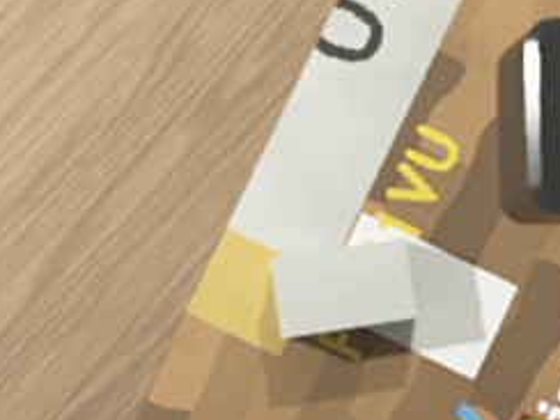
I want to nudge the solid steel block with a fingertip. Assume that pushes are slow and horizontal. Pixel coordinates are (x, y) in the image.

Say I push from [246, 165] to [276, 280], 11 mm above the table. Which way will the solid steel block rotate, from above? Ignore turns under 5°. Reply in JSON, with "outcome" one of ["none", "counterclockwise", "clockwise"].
{"outcome": "counterclockwise"}
